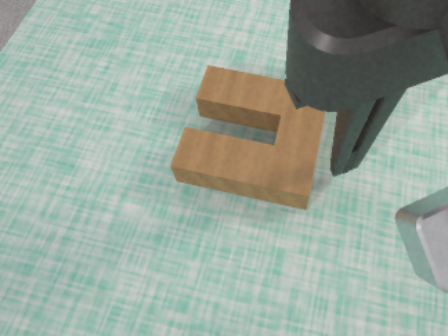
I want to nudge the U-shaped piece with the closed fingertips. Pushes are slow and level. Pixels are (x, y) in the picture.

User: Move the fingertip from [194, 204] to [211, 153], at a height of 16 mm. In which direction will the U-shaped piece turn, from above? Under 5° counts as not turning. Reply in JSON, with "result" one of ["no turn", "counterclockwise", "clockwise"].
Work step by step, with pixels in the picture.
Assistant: In the picture, it goes mostly up.
The center of mass is at [259, 135].
The push's line passes left of the center of mass.
Pushing up, left of the center of mass, turns it clockwise.
Answer: {"result": "clockwise"}
